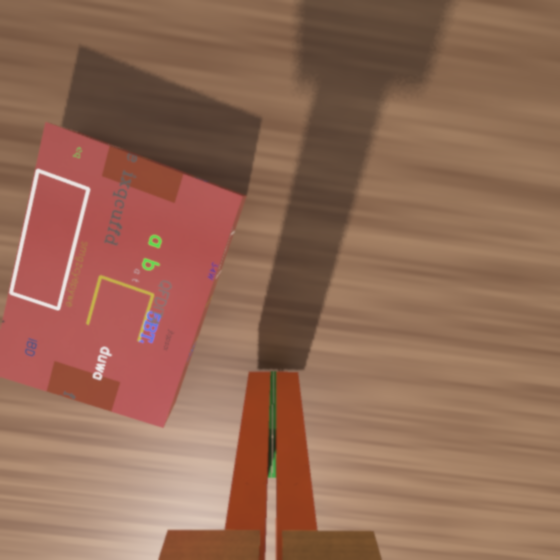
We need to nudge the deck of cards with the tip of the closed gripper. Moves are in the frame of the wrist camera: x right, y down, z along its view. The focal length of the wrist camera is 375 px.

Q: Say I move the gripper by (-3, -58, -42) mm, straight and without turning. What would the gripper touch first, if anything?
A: Nothing

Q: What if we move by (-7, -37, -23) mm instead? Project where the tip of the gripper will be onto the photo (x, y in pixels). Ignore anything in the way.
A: (251, 303)

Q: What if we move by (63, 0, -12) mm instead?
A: (439, 400)

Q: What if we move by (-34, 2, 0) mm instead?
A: (190, 396)

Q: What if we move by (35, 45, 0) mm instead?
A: (359, 501)
